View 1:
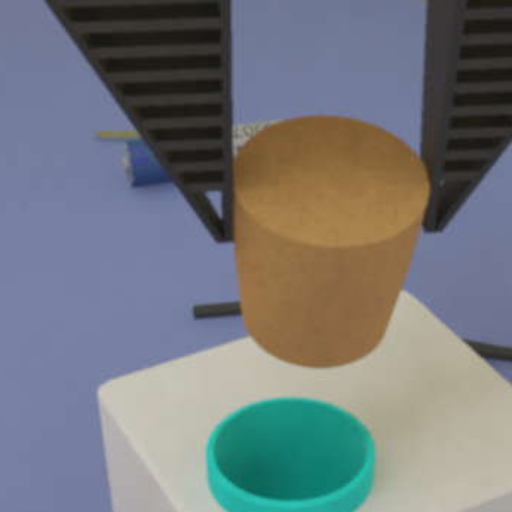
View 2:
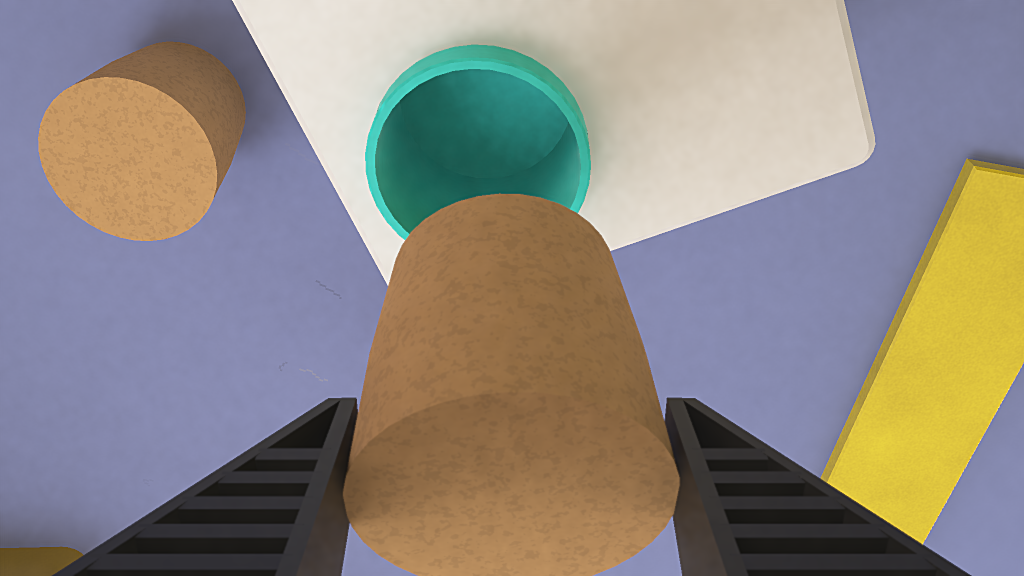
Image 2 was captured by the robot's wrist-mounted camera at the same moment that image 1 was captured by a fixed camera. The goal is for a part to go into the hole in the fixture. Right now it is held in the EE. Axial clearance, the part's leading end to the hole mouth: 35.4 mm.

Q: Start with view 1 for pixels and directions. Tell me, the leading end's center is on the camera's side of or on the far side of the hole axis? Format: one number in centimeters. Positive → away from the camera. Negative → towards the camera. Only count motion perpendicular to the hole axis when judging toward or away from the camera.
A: -0.01
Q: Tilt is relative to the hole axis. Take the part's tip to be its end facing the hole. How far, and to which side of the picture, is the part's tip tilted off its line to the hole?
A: 4° to the left
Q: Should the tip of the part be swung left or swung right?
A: It should be swung right.
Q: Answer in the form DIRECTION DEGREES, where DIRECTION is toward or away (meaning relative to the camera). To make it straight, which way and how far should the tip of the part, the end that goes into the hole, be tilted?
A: toward 12
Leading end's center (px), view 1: (315, 313)
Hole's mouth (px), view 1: (290, 448)
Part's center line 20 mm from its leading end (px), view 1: (323, 238)
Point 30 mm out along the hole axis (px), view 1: (289, 335)
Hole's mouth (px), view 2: (477, 169)
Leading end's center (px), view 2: (504, 282)
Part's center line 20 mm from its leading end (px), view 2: (508, 398)
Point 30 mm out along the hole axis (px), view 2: (467, 257)
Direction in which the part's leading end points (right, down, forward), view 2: [-0.03, -0.68, 0.73]
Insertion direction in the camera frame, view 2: [0.02, -0.51, 0.86]
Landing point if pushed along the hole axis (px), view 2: (508, 173)
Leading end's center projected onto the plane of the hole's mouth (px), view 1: (313, 448)
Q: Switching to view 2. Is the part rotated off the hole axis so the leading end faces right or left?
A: Left
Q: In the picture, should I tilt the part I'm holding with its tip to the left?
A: No
